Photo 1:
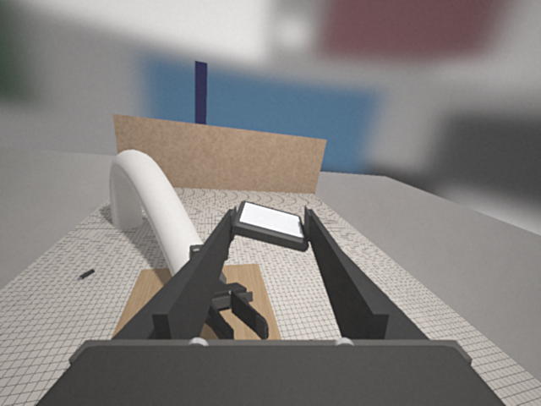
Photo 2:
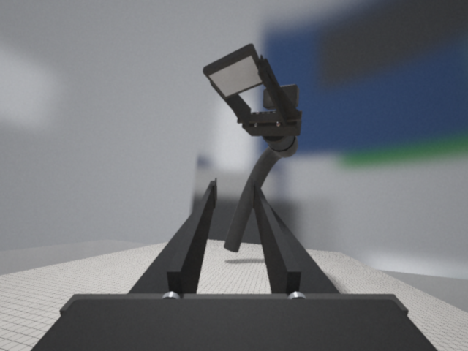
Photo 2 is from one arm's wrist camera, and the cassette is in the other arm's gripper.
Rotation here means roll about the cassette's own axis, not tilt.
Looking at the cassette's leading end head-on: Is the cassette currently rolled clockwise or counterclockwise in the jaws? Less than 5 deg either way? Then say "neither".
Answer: Counterclockwise
